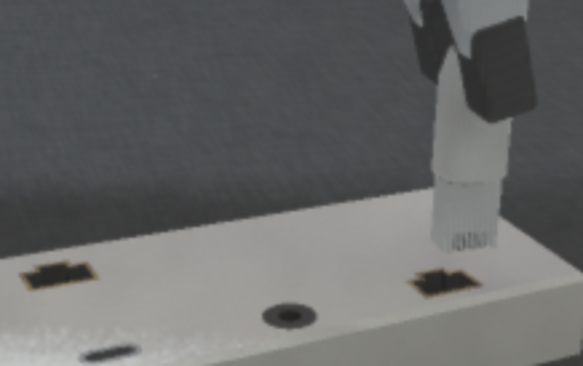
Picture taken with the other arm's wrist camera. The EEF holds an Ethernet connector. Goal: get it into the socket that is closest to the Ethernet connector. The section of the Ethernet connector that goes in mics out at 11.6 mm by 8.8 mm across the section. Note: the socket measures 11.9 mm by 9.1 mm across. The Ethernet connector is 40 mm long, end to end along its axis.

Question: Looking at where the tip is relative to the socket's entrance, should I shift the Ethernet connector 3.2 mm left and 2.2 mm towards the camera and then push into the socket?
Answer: Not yet. Turn the Ethernet connector 6.7 degrees counterclockwise, as seen from its back end. Then make that move, and push it straight in.
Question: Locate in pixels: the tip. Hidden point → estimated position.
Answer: (462, 243)
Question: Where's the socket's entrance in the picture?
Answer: (444, 283)
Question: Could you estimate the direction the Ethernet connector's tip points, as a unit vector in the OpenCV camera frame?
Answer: [-0.08, 0.91, 0.40]
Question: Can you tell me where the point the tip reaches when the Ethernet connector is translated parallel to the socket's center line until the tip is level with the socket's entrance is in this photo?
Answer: (460, 279)
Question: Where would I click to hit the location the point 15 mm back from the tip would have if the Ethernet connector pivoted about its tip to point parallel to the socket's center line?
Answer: (467, 175)
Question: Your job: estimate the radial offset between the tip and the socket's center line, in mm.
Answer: 3.9
